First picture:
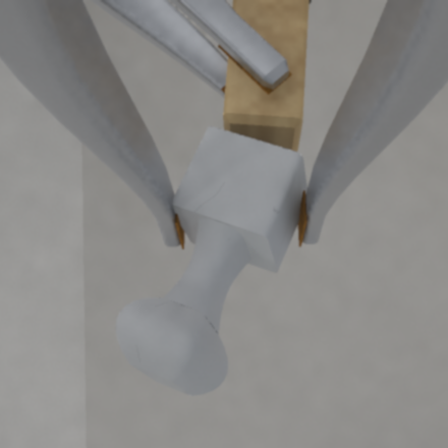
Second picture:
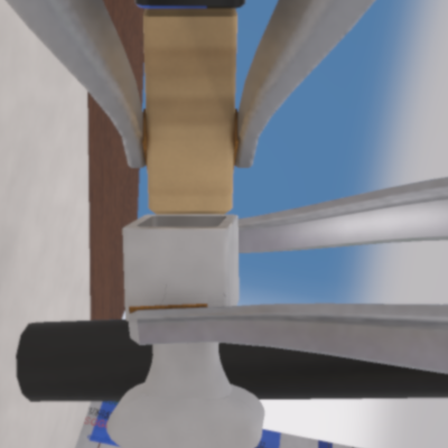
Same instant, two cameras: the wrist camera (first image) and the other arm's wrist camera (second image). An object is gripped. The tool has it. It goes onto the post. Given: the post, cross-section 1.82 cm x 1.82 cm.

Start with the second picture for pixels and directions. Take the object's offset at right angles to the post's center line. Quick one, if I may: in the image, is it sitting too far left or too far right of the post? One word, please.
left

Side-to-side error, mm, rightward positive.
-1.7 mm

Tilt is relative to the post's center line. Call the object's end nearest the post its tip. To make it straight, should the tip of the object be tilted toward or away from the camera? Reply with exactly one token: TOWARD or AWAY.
TOWARD

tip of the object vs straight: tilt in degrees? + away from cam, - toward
+19°
